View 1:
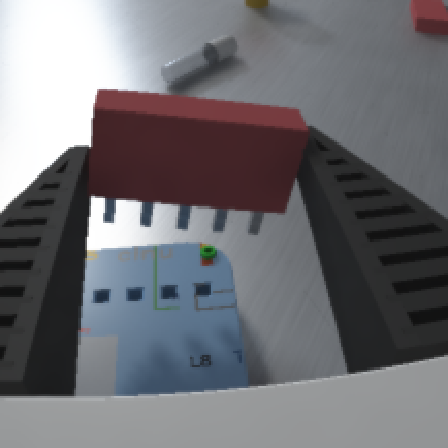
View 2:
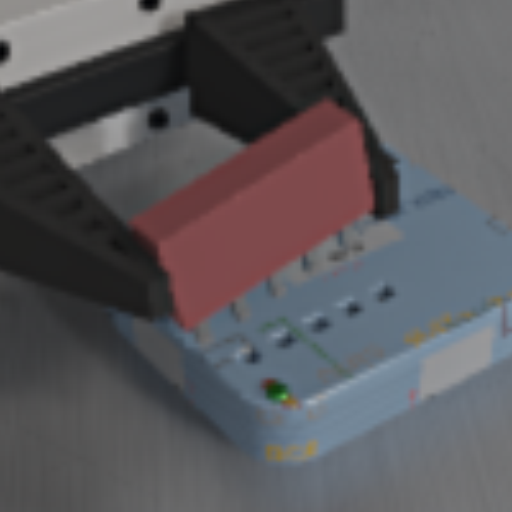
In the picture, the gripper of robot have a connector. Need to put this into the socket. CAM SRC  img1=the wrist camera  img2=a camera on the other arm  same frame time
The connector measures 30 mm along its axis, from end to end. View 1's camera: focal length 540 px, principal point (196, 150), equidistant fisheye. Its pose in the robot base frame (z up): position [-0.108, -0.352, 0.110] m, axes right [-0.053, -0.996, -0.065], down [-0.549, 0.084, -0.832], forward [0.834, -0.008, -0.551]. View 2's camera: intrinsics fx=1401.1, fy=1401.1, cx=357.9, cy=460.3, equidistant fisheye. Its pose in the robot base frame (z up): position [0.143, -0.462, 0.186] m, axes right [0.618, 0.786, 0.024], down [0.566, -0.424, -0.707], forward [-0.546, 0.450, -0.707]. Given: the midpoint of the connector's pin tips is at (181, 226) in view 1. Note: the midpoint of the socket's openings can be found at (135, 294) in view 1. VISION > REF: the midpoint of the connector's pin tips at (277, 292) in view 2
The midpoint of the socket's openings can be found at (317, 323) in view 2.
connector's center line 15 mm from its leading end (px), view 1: (191, 170)
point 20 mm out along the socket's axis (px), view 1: (122, 231)
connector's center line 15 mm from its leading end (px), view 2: (261, 232)
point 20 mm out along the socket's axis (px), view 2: (318, 238)
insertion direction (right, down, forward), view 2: [-0.02, 0.71, 0.71]
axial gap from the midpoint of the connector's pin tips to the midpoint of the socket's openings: 16.3 mm
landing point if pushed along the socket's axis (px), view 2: (279, 361)
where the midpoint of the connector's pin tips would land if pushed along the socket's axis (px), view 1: (187, 276)
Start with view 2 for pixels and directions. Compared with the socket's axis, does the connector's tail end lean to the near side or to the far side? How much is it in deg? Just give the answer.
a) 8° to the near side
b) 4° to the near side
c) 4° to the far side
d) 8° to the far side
a
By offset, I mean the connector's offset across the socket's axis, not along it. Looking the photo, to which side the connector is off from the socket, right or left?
Left
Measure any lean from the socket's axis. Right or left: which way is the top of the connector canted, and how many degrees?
Left, 10 degrees
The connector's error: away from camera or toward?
Toward the camera.
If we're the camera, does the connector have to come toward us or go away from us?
away from us
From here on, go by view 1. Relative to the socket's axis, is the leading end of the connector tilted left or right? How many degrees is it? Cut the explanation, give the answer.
12° left
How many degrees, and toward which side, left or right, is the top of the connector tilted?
12 degrees, right
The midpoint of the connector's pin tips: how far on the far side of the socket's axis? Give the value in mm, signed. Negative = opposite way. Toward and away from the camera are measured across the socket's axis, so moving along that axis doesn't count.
3.2
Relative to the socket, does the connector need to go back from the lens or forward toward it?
Forward toward the lens, 3.2 mm.
